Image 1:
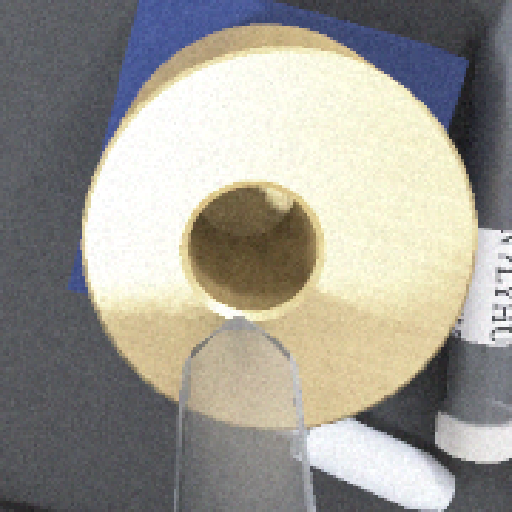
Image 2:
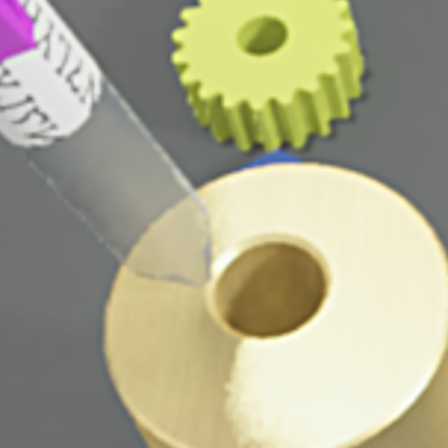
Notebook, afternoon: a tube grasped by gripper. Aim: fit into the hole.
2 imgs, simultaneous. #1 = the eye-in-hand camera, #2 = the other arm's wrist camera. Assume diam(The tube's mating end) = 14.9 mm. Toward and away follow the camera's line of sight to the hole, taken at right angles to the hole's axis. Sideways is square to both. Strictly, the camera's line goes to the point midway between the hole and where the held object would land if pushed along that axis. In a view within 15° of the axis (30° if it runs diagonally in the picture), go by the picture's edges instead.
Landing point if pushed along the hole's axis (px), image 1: (237, 318)
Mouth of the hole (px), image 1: (253, 251)
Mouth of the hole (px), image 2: (268, 285)
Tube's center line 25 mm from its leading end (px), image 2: (130, 194)
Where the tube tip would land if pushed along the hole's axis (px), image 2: (206, 289)
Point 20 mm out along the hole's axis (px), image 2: (243, 213)
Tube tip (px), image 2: (201, 277)
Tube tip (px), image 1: (238, 327)
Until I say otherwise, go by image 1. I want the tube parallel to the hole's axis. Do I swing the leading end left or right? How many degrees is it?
1.1° left
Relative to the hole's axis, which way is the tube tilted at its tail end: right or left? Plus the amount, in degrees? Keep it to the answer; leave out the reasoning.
1.1° left
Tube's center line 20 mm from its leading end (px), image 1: (241, 410)
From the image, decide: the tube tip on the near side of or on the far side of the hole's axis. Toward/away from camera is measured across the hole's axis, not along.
Far side
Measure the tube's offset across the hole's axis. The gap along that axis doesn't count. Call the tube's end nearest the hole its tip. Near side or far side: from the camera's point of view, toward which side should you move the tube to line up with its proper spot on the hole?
Near side
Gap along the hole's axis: 3.6 mm
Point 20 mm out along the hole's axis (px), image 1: (258, 294)
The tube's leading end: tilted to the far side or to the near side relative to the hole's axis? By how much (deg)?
11.1° to the near side
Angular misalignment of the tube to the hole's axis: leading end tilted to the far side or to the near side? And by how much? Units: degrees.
11.1° to the near side
